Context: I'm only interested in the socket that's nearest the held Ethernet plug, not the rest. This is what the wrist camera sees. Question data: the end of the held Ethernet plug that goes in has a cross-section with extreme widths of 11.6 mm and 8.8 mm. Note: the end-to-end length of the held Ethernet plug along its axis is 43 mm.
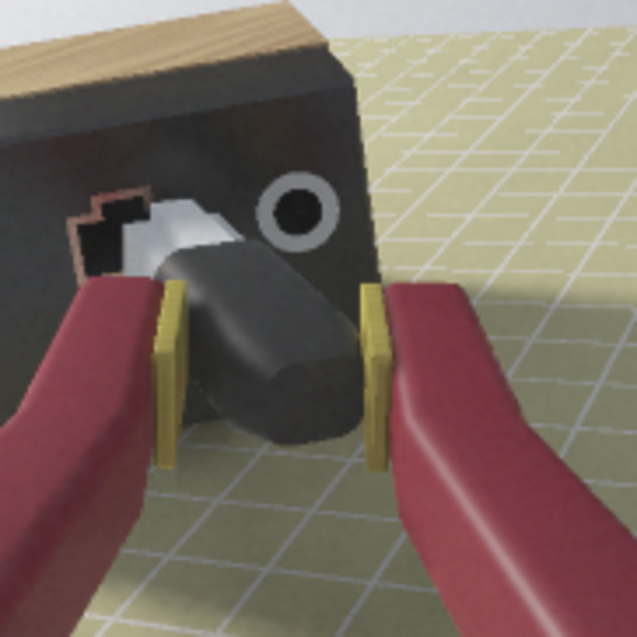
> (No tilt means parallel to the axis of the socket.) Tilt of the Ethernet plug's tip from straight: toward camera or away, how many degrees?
Toward, 6°
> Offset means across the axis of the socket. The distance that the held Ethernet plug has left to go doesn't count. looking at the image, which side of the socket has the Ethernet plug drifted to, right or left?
right
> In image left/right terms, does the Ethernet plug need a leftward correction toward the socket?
Yes
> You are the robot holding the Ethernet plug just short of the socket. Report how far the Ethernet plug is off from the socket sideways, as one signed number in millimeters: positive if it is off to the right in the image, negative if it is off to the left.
+4.7 mm
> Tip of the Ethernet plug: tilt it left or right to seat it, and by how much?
Right by 13°
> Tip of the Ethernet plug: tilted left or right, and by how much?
Left by 13°
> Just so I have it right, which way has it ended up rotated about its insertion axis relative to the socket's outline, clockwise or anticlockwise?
Clockwise
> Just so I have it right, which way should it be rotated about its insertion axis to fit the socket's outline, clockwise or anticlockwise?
Anticlockwise
